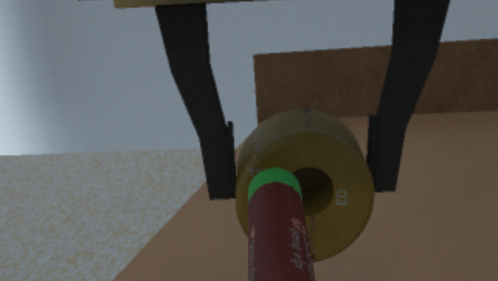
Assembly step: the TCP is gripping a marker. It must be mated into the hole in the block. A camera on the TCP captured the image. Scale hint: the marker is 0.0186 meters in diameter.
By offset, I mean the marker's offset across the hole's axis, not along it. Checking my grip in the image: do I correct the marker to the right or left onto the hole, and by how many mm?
Right, 12.2 mm

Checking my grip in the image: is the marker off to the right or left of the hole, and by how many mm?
Left, 12.2 mm

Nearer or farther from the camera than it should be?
nearer
